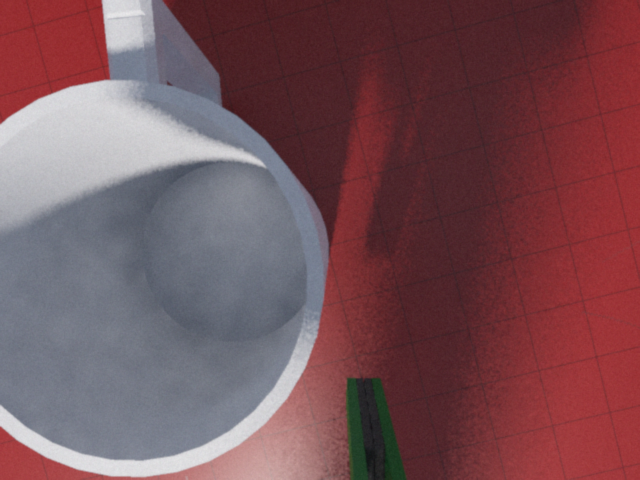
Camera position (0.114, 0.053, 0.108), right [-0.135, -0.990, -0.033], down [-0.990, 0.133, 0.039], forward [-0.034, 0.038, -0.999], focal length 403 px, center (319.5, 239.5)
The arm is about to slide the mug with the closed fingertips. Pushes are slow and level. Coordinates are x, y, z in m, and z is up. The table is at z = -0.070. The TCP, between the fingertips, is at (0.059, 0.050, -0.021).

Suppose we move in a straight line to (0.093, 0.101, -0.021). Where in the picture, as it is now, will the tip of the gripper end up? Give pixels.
(194, 308)

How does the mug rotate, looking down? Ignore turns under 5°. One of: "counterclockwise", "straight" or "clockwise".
clockwise
